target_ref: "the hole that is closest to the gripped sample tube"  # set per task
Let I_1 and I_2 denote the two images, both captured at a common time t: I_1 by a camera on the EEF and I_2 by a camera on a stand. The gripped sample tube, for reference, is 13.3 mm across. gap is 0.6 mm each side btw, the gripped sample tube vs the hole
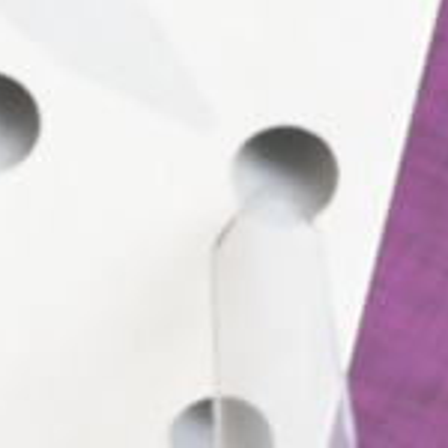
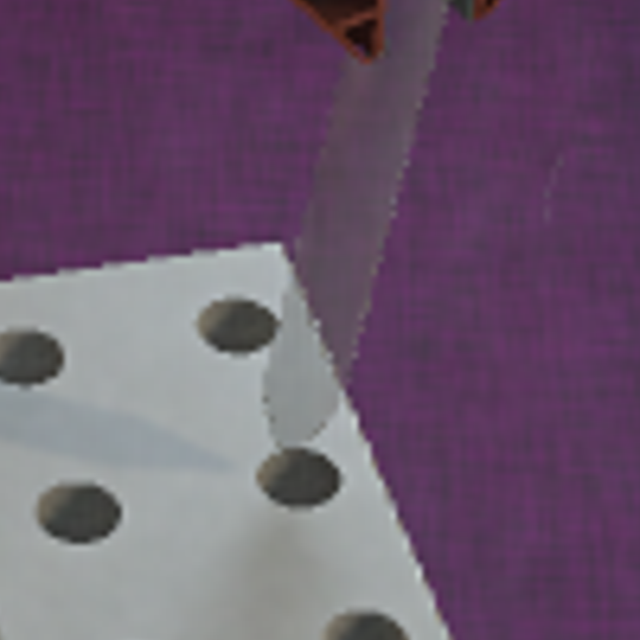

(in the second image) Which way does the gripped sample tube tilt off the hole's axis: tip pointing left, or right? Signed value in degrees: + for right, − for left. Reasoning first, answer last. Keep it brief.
Tip at [287, 451]
50 mm back along its center line: [346, 222]
If it were straight, that would be at [310, 228]
The difference has a component of 35.5 px right
At about 6.28 px/mm, that's 35.5 / 6.28 = 5.7 mm
Its rear end leans asin(5.7 / 50) = 7° that way, so its tip points left
So: -7
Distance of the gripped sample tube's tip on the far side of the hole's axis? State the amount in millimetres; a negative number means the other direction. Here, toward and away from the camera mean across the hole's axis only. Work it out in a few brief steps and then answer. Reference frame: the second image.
The second image: tip at [287, 451], hole at [299, 478]
The first image: tip at [262, 199], hole at [284, 176]
Let g be the gap along the axis, d the offset away from the second image's camera, and s the offset to the right in the second image
s ≈ -2.4 mm
In the second image it looks 4.3 mm out along the axis: 0.71 g + 0.71 d = 4.3
In the first image it looks 2.7 mm out along the axis: 0.51 g - 0.76 d + 0.4 s = 2.7
Solving: g = 6.5 mm, d = -0.4 mm
So: -0.4
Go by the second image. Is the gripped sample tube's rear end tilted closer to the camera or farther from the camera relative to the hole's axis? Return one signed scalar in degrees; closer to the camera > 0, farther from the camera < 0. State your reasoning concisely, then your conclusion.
Tip at [287, 451]
50 mm back along its center line: [346, 222]
If it were straight, that would be at [310, 228]
The difference has a component of 11.2 px farther from the camera
At about 4.15 px/mm, that's 11.2 / 4.15 = 2.7 mm
Its rear end leans asin(2.7 / 50) = 3° that way, so its tip points closer to the camera
So: -3
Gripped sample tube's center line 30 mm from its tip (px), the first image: [277, 363]
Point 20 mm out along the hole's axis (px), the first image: [274, 271]
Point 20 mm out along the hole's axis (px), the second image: [308, 393]
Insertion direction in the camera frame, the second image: [-0.07, 0.69, 0.72]
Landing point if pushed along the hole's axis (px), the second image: [284, 478]
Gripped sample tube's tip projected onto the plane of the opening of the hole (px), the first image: [265, 170]
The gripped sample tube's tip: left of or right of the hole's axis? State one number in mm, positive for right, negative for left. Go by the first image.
-2.4
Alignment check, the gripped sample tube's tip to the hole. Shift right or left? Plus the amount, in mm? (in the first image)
Right, 2.4 mm
